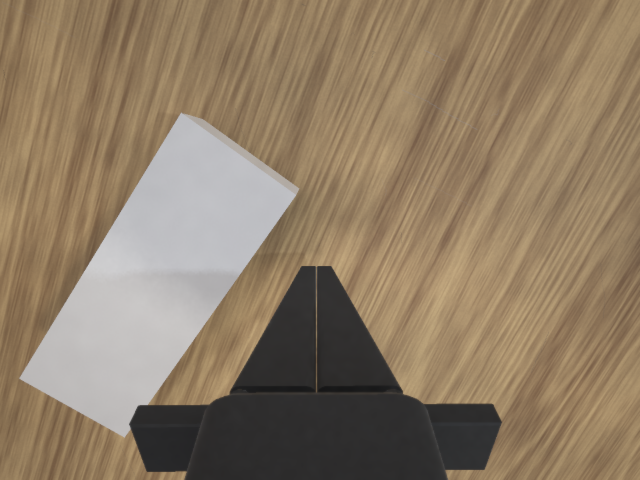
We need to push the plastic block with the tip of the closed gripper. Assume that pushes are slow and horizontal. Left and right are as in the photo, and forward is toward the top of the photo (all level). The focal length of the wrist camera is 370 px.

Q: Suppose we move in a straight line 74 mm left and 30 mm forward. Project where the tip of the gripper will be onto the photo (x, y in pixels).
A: [134, 204]

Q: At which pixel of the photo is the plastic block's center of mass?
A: [163, 280]

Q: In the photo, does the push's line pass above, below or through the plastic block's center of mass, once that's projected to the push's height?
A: Above it

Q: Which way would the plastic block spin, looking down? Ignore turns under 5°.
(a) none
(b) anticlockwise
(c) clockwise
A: b

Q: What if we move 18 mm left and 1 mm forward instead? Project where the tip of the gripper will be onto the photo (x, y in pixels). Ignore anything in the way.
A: [273, 270]
